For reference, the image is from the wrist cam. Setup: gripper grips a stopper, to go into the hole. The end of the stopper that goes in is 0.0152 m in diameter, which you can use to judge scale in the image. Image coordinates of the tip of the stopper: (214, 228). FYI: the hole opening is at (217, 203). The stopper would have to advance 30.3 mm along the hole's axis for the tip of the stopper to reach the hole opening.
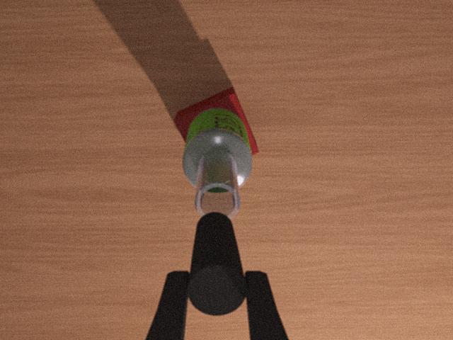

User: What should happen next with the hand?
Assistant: Tilt the stopper's tail end 7° away from the camera, pivoting on its leading end. Move the stopper 1 mm right and 5 mm away from the camera. Then slide it straight in.
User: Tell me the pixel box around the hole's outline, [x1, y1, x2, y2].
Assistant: [199, 187, 235, 218]
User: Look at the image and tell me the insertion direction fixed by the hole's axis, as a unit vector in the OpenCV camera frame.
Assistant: [0.00, -0.48, 0.88]
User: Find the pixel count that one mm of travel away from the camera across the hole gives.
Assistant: 2.0
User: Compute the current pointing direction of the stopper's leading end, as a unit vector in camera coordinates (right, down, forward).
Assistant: [-0.02, -0.37, 0.93]
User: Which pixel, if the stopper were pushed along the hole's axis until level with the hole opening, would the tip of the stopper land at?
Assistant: (215, 192)
